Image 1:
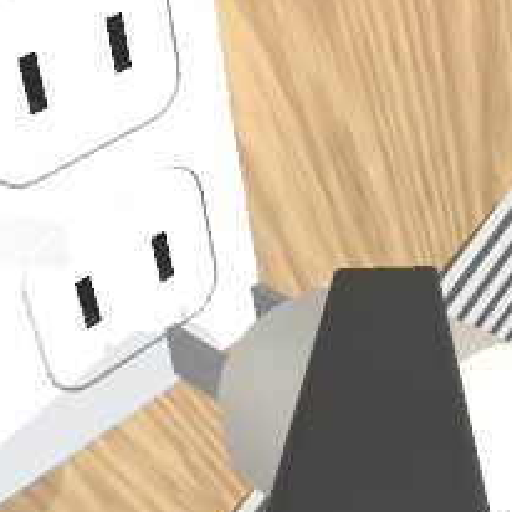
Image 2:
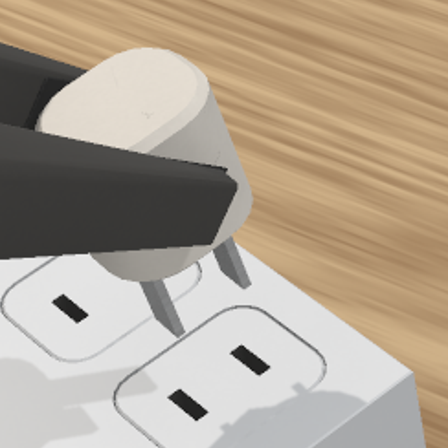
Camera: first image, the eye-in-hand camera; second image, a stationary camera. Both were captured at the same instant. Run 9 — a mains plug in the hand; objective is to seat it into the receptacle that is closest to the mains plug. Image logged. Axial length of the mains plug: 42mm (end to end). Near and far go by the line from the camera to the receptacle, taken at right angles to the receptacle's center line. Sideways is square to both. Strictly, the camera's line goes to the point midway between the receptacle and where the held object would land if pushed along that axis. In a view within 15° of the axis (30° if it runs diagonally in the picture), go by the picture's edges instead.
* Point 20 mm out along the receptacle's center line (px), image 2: (198, 291)
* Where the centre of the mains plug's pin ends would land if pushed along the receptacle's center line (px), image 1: (129, 277)
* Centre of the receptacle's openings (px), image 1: (126, 279)
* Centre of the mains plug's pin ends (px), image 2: (204, 303)

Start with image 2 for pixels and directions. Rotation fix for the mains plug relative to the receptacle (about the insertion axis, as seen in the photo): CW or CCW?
CCW
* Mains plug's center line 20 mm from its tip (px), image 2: (164, 210)
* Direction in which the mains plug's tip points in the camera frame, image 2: [0.30, 0.76, 0.57]
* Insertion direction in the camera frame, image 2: [0.17, 0.78, 0.60]

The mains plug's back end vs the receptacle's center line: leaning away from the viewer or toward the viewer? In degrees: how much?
2 degrees away

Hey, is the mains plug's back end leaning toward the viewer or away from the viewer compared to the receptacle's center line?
Away
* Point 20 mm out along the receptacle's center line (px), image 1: (228, 336)

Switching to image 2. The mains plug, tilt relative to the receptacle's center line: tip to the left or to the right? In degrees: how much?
8 degrees right

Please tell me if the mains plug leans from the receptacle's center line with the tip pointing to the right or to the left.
Right

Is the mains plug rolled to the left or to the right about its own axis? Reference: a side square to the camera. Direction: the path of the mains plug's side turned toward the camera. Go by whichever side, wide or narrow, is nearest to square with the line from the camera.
Right
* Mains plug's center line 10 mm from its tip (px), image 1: (266, 355)
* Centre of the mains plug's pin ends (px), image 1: (215, 326)
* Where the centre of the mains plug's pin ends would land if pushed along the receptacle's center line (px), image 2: (222, 380)
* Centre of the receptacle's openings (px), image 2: (219, 382)
